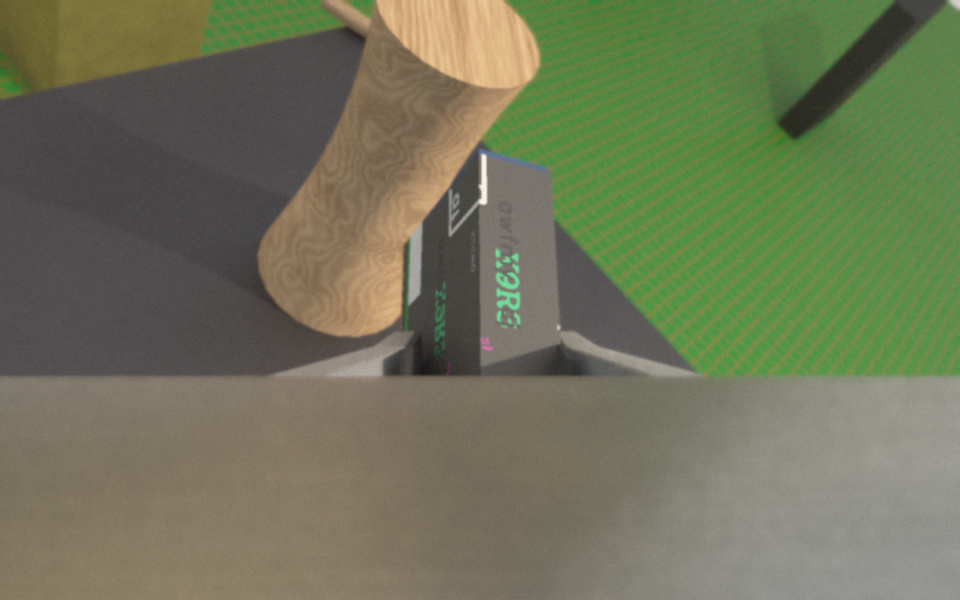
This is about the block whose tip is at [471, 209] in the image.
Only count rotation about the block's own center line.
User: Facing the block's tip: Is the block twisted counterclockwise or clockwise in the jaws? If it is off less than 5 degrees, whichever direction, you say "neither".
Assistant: Counterclockwise
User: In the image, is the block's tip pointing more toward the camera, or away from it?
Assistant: Away
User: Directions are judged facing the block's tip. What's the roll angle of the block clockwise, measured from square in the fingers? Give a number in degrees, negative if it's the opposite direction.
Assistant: -26
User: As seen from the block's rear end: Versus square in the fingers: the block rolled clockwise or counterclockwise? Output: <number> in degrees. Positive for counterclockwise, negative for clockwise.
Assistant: -26
